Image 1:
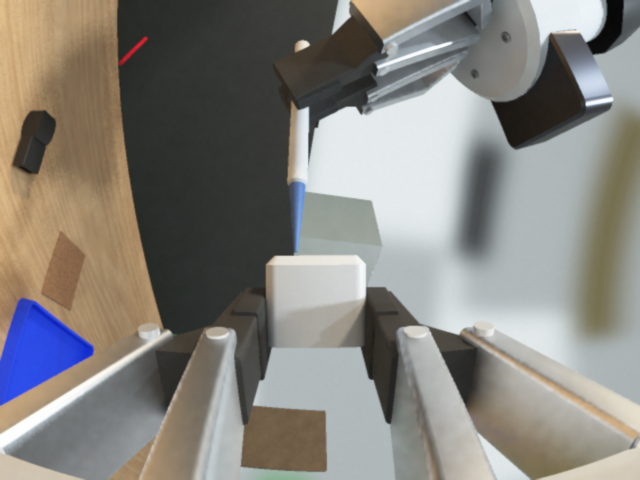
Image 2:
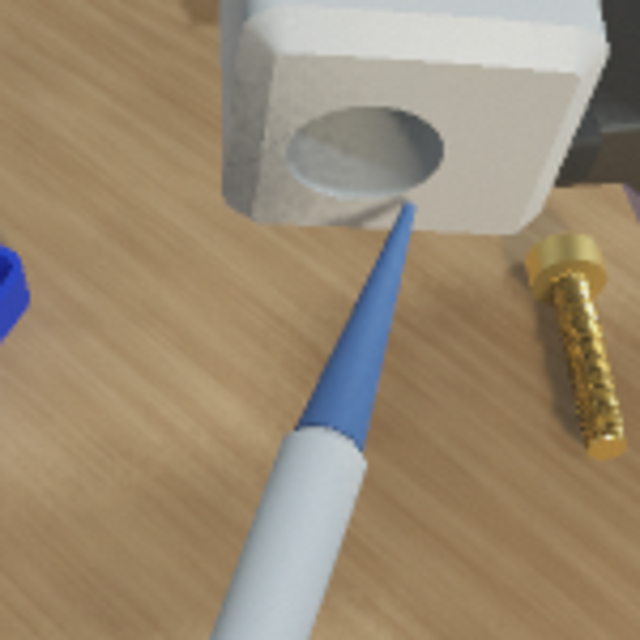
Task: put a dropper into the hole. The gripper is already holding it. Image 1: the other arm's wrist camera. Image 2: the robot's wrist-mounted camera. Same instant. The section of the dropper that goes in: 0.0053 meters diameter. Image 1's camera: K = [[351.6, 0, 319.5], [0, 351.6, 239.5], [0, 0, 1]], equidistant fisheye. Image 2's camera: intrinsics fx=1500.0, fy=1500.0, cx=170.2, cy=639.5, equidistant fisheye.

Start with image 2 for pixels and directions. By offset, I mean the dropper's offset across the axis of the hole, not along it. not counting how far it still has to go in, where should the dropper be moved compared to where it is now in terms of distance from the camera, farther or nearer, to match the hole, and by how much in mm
nearer, 5.8 mm

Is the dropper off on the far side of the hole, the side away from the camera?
Yes

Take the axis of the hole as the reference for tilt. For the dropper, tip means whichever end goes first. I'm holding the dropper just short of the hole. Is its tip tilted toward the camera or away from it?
Away from the camera.

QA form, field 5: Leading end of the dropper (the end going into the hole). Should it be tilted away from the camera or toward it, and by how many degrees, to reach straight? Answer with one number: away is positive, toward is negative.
-4°

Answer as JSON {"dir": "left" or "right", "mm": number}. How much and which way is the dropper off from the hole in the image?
{"dir": "right", "mm": 3.1}

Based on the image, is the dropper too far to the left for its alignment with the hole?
No

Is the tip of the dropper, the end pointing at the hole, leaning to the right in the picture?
Yes

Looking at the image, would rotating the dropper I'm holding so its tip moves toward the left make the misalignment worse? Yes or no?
No
